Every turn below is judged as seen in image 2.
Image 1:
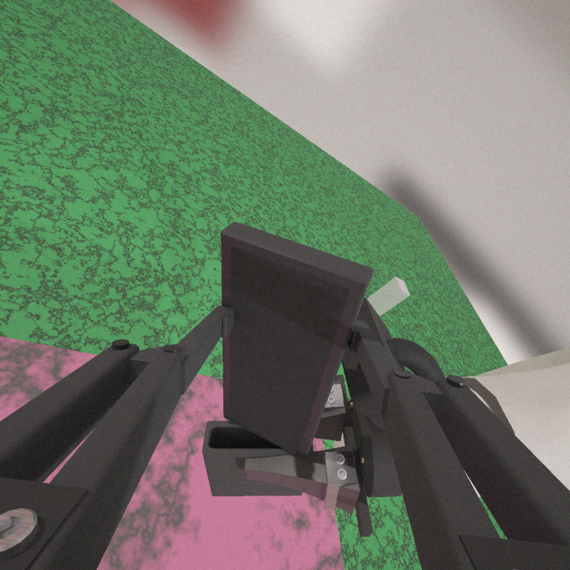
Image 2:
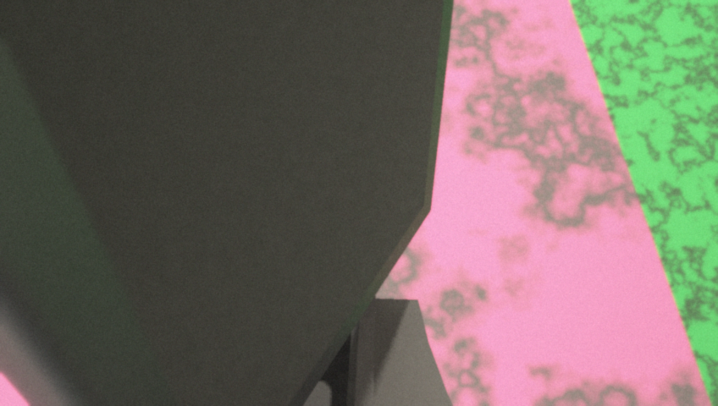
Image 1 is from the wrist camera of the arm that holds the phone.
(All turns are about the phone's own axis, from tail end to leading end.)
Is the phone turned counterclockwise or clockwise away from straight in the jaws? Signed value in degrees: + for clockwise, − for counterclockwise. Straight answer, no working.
+20

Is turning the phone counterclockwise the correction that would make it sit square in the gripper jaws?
yes
